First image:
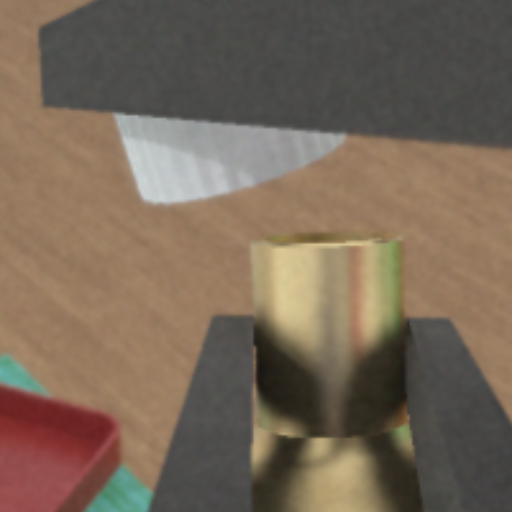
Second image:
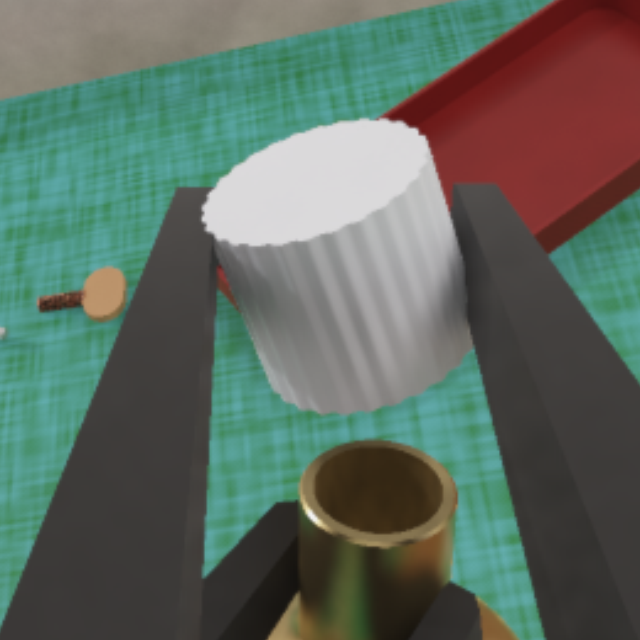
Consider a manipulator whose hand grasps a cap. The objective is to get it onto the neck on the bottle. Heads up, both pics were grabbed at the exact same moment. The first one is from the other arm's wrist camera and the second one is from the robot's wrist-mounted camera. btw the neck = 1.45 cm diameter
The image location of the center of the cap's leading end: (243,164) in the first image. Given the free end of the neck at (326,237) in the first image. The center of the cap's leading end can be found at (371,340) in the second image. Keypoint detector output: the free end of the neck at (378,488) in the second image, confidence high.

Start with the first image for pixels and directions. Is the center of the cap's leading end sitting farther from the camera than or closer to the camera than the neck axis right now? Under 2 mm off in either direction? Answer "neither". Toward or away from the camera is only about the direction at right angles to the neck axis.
Farther
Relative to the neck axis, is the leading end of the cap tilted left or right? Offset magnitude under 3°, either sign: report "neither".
Right
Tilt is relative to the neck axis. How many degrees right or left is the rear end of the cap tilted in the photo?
14° left.
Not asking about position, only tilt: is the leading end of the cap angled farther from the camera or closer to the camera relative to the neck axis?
Farther
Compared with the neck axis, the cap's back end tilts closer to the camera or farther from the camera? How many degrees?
11° closer
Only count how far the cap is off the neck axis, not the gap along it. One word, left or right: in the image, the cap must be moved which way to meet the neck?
right
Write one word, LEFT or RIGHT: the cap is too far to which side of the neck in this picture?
LEFT
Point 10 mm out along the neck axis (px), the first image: (324,130)
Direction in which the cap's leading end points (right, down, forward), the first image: [0.28, 0.91, 0.31]
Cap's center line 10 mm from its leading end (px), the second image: (341,258)
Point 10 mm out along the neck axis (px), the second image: (382,400)
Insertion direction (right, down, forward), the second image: [0.02, 0.88, 0.48]
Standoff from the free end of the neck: 6.9 mm
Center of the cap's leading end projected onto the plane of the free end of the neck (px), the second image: (369,397)
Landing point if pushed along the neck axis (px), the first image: (245,231)
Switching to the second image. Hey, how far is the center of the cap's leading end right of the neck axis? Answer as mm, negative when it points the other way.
-1.2
